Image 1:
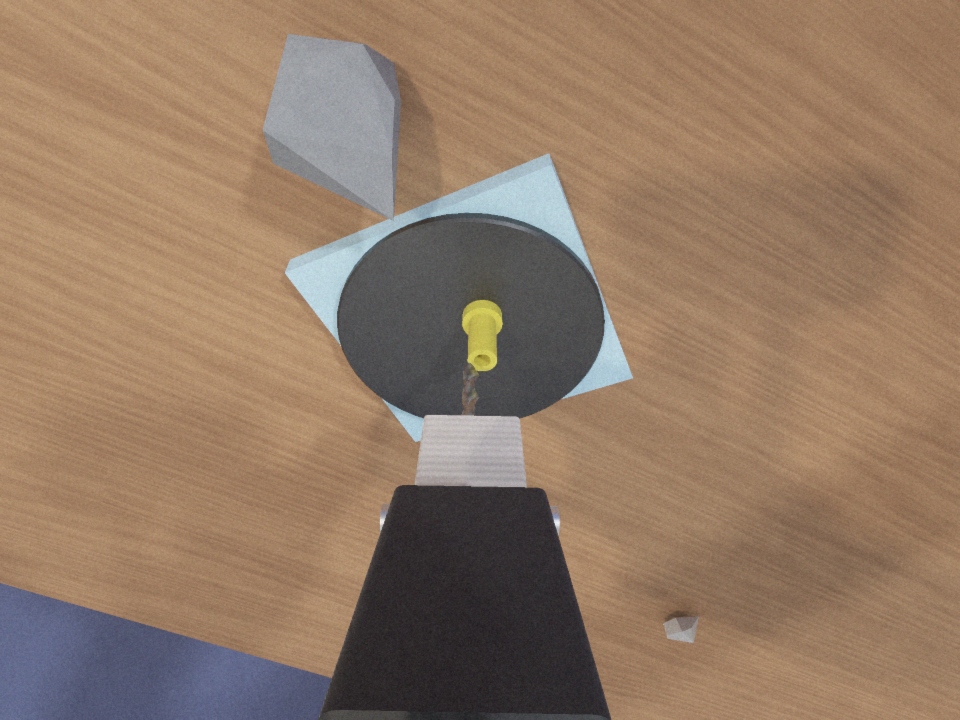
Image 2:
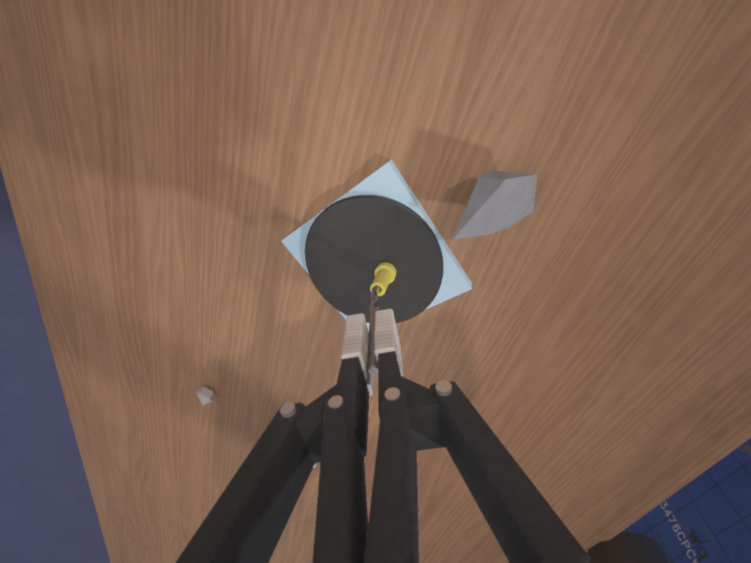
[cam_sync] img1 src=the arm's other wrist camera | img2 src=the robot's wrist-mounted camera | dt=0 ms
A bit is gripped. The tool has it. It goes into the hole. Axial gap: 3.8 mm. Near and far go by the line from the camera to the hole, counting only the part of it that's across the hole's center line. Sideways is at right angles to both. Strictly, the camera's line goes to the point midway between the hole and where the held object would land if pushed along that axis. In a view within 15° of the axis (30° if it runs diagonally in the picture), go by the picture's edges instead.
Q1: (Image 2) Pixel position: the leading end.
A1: [375, 287]

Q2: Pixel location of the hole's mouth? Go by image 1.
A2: [482, 360]

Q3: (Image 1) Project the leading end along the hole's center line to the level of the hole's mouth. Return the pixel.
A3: [471, 360]

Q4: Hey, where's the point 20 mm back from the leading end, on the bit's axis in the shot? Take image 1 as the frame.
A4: [470, 404]

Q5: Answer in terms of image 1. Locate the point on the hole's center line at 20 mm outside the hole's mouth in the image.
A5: [482, 409]

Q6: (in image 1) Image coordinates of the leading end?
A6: [471, 368]

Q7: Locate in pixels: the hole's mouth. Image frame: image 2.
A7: [377, 289]

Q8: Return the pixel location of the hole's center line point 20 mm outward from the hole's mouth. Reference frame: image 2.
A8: [368, 309]

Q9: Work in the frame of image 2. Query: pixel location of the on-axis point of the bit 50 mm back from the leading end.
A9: [373, 344]

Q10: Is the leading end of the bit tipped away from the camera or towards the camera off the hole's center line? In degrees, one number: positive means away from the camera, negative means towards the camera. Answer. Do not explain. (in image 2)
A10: 8

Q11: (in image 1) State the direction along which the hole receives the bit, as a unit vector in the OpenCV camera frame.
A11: [0.01, -0.66, 0.75]

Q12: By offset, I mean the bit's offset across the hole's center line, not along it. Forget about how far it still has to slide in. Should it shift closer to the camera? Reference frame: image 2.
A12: No

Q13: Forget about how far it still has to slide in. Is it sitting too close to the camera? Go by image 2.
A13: Yes

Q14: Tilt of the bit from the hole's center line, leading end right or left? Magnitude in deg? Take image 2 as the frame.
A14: Left, 12°

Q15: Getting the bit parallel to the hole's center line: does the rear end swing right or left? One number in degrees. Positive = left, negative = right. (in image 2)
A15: 12

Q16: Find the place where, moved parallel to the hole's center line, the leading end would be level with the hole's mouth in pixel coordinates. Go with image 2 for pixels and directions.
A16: [376, 284]
